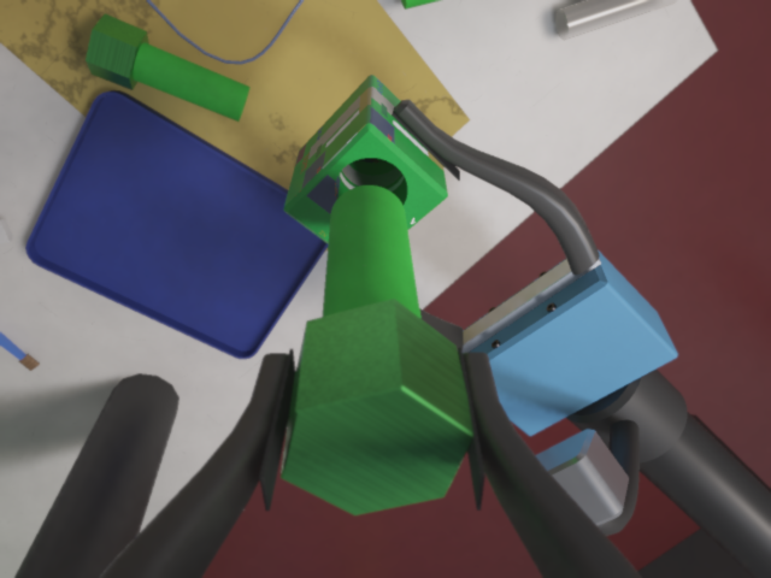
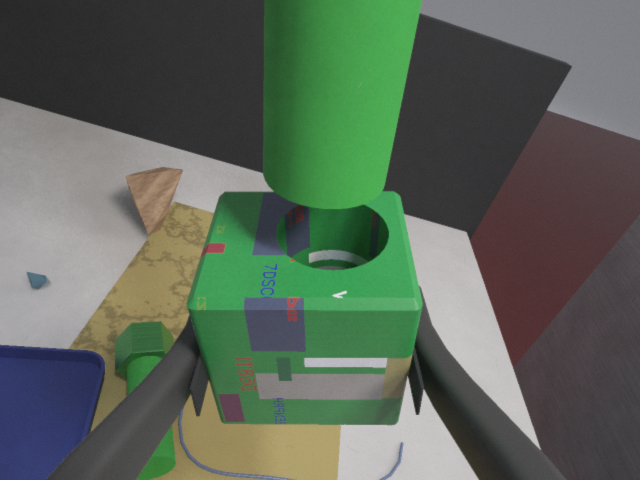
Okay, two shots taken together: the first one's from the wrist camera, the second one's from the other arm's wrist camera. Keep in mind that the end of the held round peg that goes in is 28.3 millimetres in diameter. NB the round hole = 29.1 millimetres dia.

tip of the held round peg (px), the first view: x=368, y=220
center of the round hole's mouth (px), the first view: x=371, y=190
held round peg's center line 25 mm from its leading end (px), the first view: x=369, y=255
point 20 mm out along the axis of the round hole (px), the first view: x=370, y=218
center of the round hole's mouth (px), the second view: x=332, y=230
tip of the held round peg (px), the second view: x=324, y=173
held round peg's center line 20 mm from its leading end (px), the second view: x=333, y=89
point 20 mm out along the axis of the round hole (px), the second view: x=333, y=163
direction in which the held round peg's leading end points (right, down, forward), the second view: [-0.08, 0.78, 0.63]
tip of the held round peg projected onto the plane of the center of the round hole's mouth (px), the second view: x=324, y=232
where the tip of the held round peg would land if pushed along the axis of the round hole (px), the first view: x=369, y=195

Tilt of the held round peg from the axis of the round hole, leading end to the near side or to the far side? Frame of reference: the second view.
near side

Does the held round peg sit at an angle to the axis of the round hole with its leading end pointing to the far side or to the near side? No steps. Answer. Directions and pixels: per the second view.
near side

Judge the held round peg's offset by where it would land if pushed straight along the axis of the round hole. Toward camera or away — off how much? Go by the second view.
0.8 mm toward the camera.

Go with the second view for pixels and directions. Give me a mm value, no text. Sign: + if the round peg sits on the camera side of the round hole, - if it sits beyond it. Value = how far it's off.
0.8

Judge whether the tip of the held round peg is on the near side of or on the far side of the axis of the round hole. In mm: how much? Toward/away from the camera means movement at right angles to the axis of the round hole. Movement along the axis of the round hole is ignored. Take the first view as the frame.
2.1 mm to the far side
